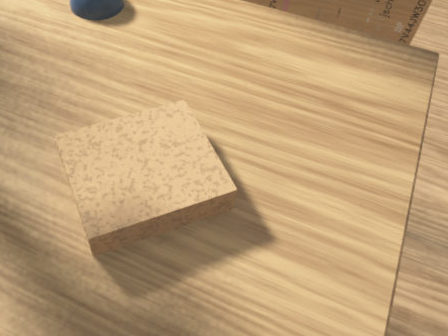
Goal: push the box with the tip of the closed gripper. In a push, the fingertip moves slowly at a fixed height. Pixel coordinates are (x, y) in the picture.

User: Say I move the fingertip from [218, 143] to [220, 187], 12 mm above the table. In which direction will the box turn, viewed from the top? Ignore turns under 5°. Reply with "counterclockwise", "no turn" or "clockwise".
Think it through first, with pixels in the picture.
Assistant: In the picture, it goes mostly down.
The center of mass is at [142, 171].
The push's line passes right of the center of mass.
Pushing down, right of the center of mass, turns it clockwise.
Answer: clockwise
